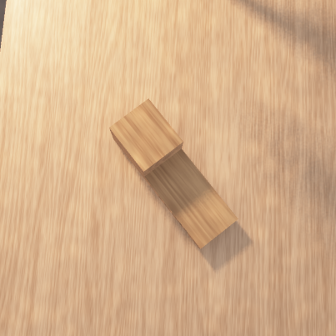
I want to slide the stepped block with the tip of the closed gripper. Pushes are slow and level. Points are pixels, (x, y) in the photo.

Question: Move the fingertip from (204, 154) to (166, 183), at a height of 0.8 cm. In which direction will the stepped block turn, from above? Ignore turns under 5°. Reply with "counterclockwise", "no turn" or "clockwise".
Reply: clockwise
